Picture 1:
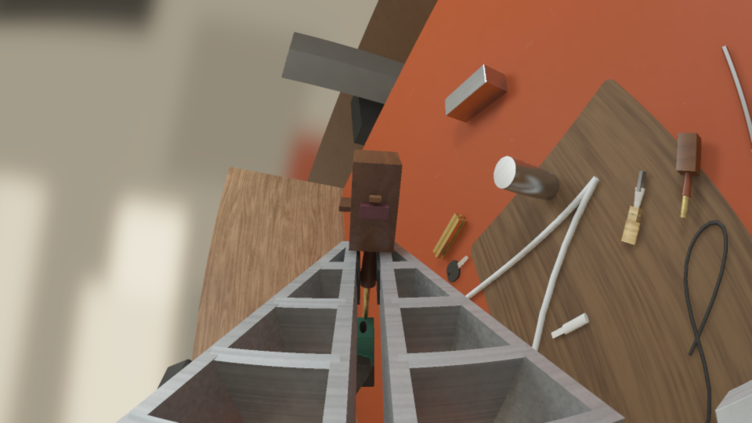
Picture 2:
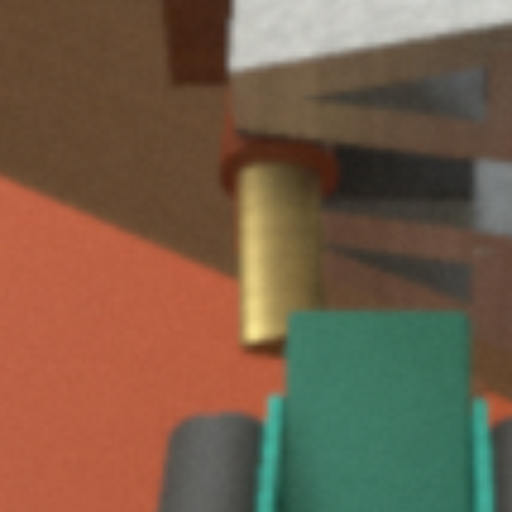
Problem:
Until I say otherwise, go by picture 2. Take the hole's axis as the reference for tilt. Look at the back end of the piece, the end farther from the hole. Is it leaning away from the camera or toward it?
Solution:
Away
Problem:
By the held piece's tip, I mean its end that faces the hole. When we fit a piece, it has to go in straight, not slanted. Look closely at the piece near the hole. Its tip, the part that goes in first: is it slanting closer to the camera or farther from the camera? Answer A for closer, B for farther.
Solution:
A
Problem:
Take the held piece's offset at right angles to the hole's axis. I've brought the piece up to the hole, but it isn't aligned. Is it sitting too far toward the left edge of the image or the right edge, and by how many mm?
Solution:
The left edge, 5.8 mm
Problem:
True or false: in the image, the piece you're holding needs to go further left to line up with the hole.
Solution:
False
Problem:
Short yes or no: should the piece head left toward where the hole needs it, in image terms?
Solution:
No
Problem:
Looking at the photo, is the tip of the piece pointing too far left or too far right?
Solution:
It's pointing too far right.
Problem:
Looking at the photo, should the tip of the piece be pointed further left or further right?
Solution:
It should be pointed further left.
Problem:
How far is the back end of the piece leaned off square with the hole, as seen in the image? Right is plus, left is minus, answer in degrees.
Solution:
-3°
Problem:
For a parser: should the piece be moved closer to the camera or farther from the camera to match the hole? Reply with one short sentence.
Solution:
It should be moved closer to the camera.
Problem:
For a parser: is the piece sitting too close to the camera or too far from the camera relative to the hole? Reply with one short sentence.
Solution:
It is too far from the camera.
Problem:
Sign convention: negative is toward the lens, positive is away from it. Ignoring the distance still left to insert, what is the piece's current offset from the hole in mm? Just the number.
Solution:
0.9
